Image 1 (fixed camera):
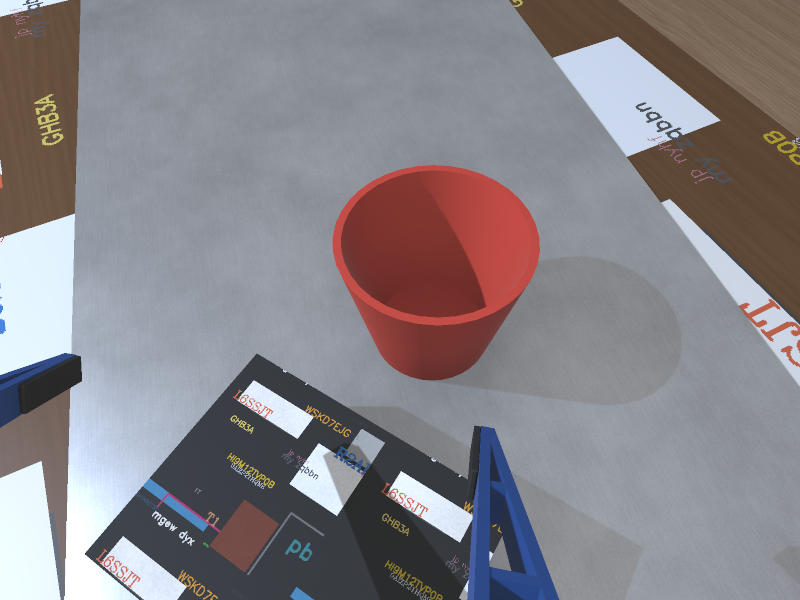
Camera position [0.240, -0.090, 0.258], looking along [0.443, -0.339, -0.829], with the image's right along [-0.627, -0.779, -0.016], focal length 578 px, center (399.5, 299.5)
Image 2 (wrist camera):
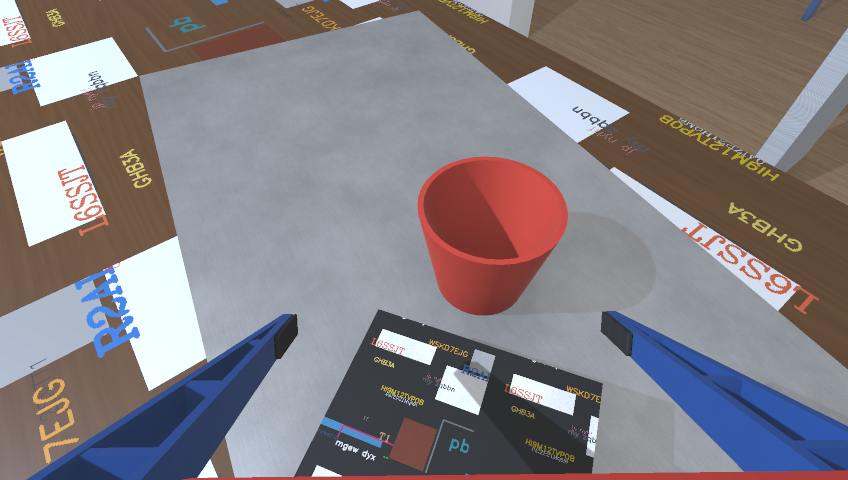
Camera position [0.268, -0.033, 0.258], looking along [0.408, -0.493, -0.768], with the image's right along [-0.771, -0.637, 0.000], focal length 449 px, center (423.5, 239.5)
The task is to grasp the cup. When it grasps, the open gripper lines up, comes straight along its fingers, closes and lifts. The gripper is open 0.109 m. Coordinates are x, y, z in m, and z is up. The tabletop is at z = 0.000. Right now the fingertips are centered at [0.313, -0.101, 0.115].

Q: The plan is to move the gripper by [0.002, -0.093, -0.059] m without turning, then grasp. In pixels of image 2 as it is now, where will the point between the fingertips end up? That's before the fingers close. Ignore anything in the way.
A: [543, 261]

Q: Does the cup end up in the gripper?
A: No.

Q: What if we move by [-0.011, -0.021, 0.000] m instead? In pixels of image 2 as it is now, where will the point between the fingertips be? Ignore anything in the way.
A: [506, 300]

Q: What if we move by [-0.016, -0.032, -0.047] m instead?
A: [514, 344]
